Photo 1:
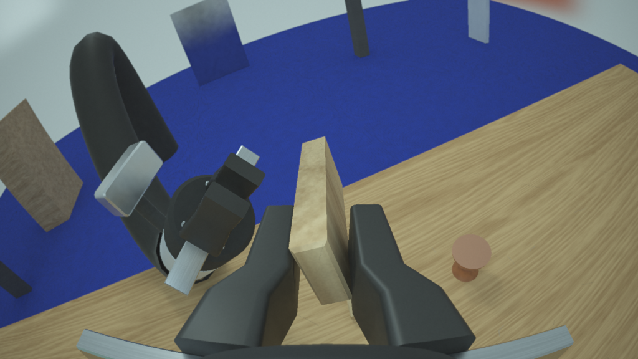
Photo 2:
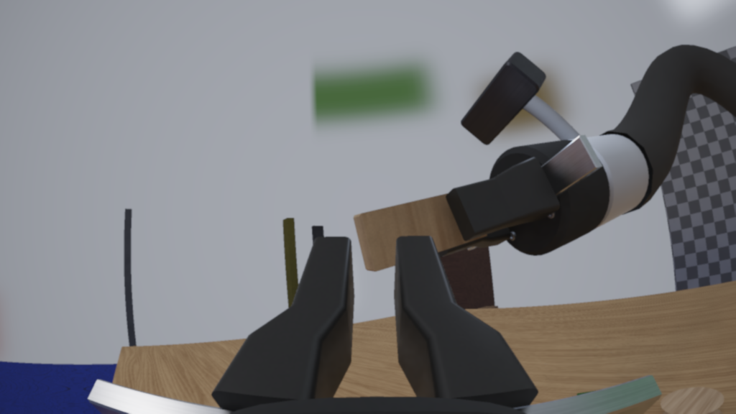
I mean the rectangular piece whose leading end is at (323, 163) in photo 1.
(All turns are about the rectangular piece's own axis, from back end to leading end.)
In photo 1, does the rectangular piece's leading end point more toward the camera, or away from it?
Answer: Away
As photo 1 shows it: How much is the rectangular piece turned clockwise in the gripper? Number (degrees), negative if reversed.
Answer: -17.8
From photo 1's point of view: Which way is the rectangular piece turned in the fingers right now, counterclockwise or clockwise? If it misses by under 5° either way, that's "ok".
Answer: Counterclockwise
